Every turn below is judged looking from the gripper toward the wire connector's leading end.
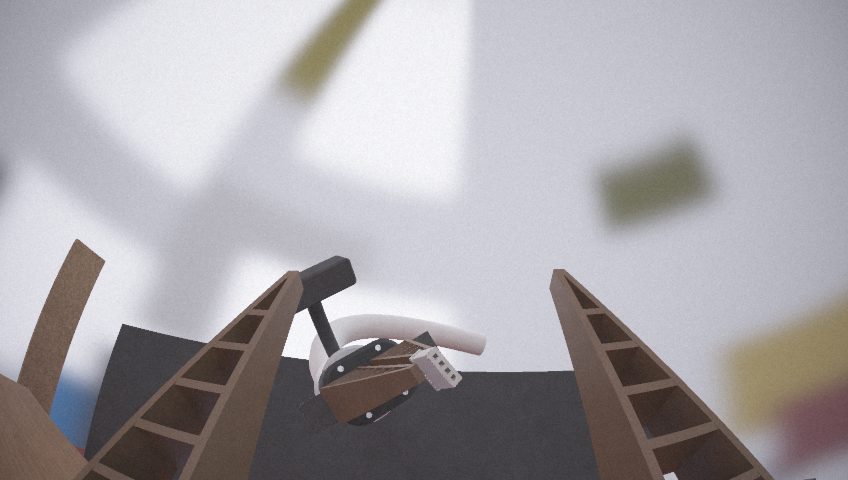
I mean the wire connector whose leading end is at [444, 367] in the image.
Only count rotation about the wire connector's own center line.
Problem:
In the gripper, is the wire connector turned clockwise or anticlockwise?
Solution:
Clockwise
